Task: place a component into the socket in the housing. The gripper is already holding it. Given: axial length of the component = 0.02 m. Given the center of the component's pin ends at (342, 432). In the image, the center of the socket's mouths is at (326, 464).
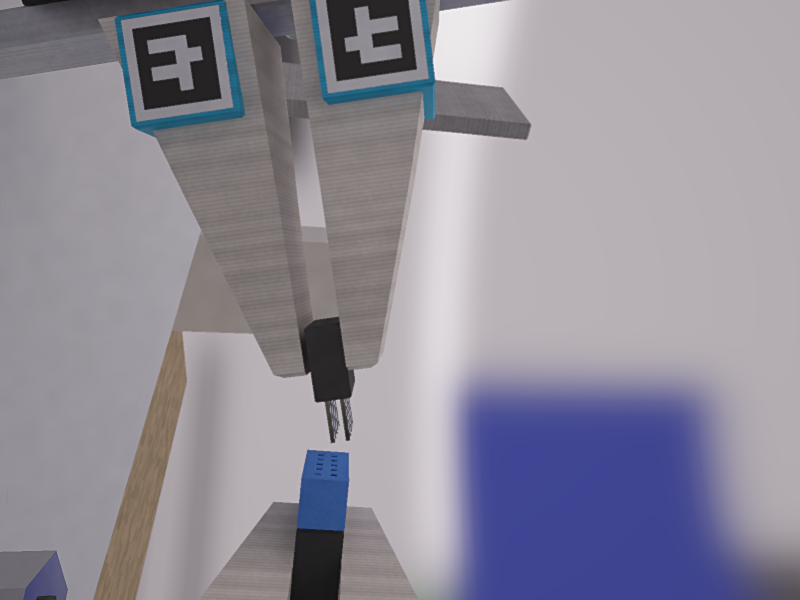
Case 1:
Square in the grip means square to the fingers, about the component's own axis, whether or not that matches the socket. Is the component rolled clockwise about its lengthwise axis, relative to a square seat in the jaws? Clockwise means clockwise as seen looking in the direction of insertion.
no
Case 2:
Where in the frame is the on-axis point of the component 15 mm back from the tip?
(330, 348)
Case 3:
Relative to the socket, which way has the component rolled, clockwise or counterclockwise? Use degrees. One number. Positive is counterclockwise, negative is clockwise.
-3
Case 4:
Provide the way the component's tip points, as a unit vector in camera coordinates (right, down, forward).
[0.14, 0.99, 0.06]
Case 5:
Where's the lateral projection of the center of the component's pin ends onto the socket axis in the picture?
(330, 431)
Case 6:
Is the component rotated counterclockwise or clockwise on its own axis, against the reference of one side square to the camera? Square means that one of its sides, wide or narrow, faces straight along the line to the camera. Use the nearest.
clockwise
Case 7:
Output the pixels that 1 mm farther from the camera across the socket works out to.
1.9
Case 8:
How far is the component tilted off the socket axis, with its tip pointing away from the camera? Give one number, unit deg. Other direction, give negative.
0
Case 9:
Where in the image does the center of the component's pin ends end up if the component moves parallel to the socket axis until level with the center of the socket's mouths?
(339, 466)
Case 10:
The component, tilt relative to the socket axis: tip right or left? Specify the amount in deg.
right, 14°
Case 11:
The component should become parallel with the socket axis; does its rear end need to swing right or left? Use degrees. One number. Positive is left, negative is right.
-14
